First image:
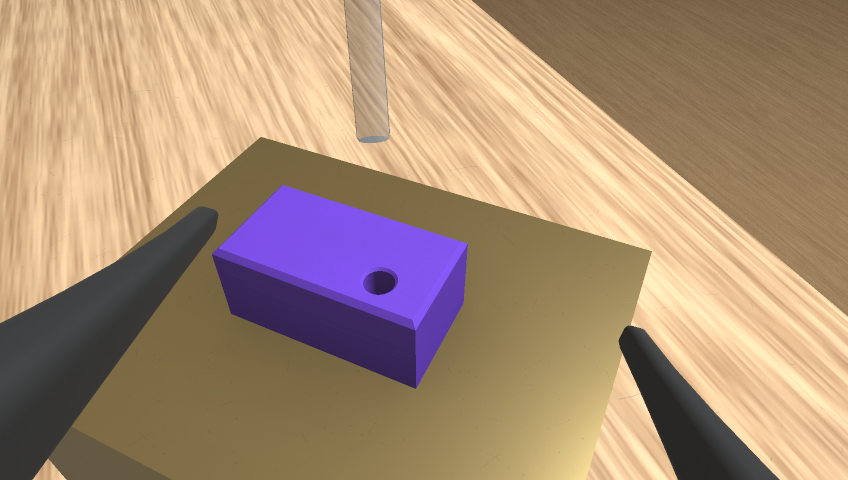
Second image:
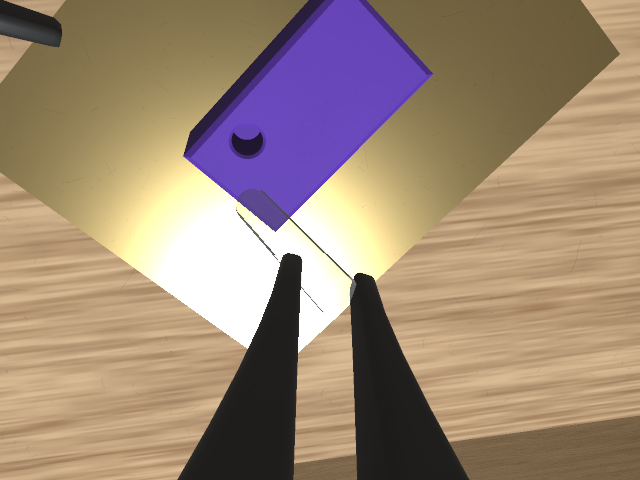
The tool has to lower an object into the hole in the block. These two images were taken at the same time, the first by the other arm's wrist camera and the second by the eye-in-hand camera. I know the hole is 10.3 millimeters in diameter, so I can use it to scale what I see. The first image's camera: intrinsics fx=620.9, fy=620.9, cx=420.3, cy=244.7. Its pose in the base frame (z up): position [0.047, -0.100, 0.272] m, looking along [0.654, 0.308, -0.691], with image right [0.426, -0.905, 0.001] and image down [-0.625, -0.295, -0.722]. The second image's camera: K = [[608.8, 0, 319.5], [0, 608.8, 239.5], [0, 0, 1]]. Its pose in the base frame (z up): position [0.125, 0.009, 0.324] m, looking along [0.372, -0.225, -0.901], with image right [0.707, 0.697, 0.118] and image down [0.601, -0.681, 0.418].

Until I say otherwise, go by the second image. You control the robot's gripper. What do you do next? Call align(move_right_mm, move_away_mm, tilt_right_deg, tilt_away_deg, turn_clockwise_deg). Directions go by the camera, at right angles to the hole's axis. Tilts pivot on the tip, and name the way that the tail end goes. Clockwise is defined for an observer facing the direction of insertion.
align(-0.3, -1.2, -20, -4, 0)
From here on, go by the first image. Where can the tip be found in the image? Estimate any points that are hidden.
[373, 139]
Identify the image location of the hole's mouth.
[379, 280]
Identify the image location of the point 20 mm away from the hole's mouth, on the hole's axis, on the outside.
[375, 234]
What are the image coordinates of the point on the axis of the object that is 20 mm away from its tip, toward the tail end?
[367, 59]
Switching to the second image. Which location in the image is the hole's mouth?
[247, 141]
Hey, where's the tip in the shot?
[250, 203]
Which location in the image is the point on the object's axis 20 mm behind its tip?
[283, 237]
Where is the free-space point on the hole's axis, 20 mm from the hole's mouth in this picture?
[248, 159]
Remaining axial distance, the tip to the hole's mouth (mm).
53.2 mm
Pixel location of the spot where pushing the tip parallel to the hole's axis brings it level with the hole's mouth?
[248, 144]
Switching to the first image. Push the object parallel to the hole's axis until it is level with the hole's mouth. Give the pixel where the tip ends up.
[382, 279]
